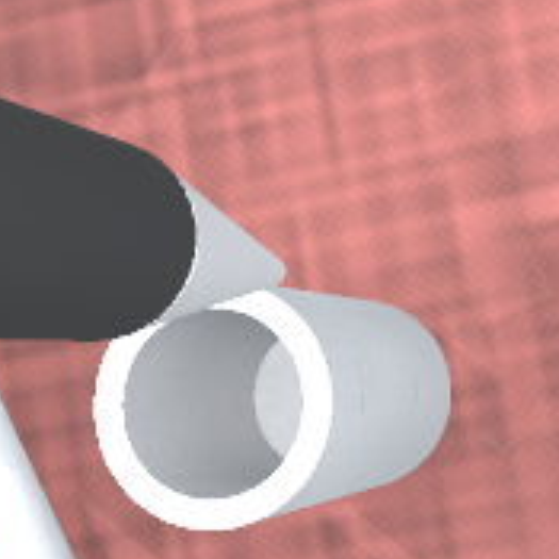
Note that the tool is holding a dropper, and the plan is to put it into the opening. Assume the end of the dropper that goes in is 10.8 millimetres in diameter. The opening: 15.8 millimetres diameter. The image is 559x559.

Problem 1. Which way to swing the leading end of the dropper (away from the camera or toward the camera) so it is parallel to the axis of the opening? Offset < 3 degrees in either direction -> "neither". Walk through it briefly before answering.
If it were straight, the dropper would be seen about 20° from end-on
It's seen about 18° from end-on
Its back end leans 20 - 18 = 2° toward the camera, so its leading end points away from the camera
Answer: neither

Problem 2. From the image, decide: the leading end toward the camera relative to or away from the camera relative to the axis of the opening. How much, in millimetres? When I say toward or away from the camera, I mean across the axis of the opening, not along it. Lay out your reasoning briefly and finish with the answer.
Leading end at x=271, y=271, opening at x=211, y=403
Gap along the axis ≈ 9.1 mm
Pushed straight in, it lands at x=310, y=278
Its miss has a component of 90.6 px toward the camera
Scale that way ≈ 11.54 px/mm
Offset = 90.6 / 11.54 = 7.9 mm
Answer: Toward, 7.9 mm
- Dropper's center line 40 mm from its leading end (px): x=27, y=226
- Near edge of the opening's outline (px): x=302, y=408
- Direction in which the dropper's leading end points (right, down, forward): [0.10, 0.10, 0.99]
